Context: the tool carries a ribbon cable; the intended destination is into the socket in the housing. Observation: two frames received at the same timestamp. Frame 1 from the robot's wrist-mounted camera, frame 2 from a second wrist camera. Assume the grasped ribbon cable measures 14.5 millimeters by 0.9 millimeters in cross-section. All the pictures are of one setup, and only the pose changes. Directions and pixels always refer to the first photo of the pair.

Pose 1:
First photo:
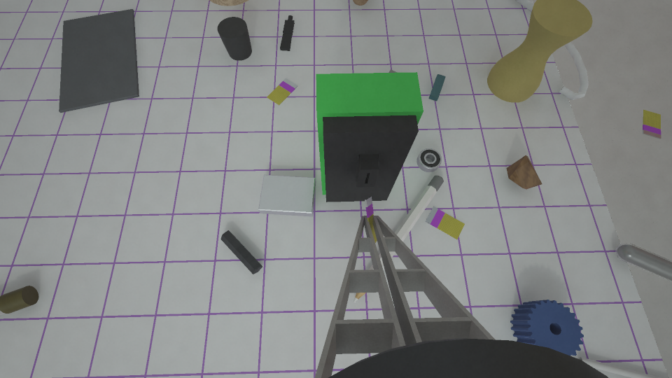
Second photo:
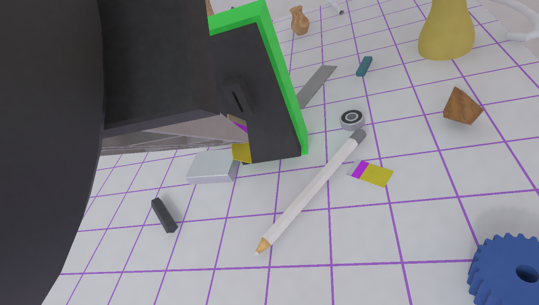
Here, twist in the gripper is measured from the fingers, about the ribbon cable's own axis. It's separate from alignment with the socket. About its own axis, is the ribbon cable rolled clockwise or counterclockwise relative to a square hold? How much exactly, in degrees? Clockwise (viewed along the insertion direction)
19° counterclockwise
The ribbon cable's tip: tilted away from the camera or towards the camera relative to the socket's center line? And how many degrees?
27° towards
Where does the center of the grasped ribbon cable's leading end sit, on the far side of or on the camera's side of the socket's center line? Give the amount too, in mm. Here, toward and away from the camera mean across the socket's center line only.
3.0 mm to the far side
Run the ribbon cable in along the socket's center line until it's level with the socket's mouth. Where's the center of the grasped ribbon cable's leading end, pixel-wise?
[366, 180]
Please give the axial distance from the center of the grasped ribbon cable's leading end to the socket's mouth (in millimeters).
10.7

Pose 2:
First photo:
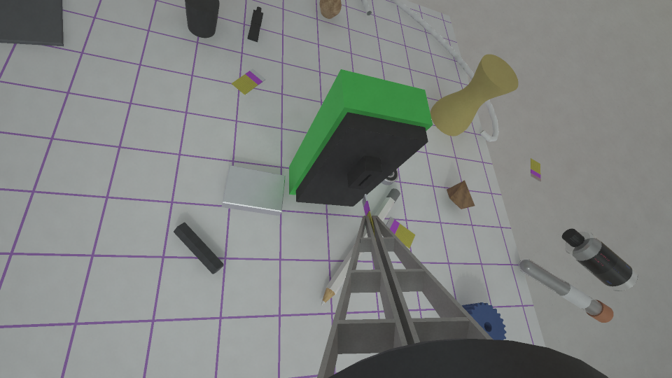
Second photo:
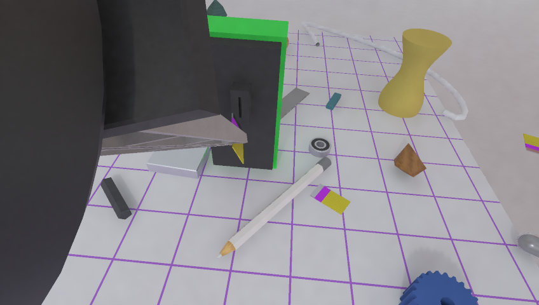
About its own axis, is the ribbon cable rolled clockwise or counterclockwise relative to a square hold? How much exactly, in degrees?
1° clockwise
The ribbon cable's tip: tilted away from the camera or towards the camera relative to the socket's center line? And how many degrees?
7° towards
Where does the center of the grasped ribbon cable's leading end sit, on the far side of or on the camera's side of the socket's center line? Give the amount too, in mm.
2.5 mm to the far side
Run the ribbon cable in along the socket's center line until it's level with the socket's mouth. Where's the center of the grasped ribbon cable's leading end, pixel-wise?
[362, 182]
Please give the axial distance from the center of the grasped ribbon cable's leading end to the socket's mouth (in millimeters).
9.8

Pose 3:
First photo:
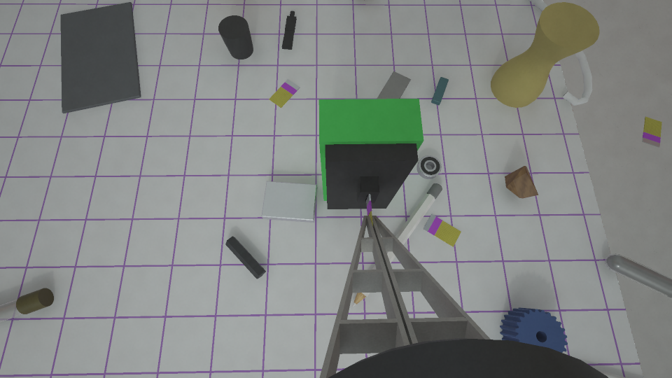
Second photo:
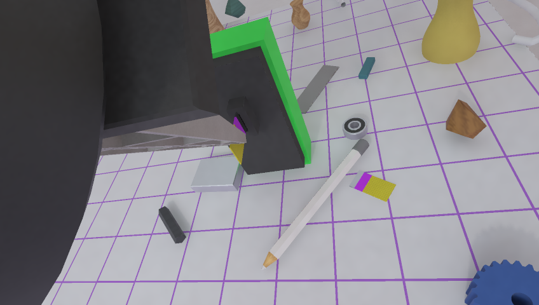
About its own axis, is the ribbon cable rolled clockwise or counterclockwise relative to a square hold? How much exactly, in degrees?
0°
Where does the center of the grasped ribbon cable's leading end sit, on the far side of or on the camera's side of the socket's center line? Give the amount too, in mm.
2.4 mm to the camera's side
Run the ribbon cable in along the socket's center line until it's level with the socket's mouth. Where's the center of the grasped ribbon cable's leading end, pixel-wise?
[368, 197]
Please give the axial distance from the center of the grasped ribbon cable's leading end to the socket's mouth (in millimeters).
0.2

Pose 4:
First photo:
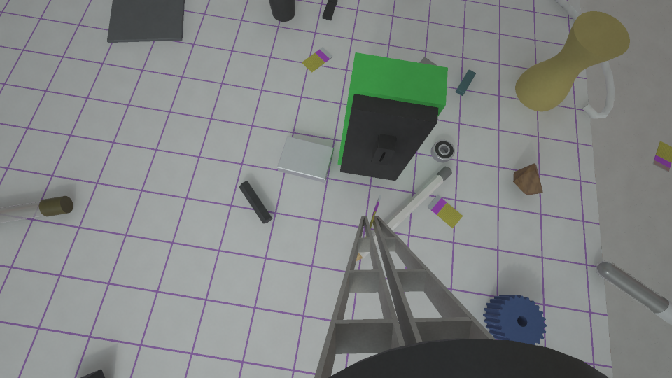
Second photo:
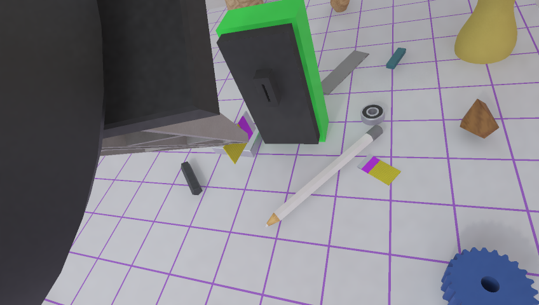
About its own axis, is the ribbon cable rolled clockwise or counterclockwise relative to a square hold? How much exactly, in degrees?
0°
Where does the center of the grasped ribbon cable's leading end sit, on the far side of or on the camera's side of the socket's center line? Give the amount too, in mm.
5.6 mm to the camera's side
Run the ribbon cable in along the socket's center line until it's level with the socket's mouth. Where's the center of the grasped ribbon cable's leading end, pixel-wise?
[384, 153]
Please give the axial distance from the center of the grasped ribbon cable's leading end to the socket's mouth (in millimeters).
28.9

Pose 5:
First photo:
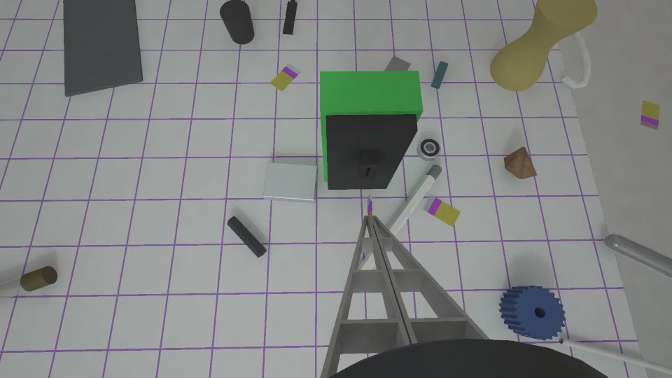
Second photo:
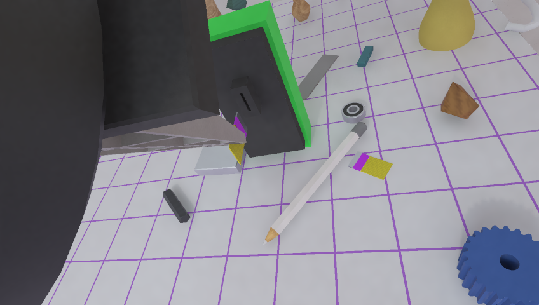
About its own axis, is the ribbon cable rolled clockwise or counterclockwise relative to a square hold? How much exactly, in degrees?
0°
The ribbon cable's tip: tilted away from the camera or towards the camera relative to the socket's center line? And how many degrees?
0°
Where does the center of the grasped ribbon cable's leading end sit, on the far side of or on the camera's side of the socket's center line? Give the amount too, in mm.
0.0 mm
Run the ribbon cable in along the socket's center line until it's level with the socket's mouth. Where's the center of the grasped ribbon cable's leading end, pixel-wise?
[367, 172]
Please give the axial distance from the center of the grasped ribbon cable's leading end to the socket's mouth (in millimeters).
15.6
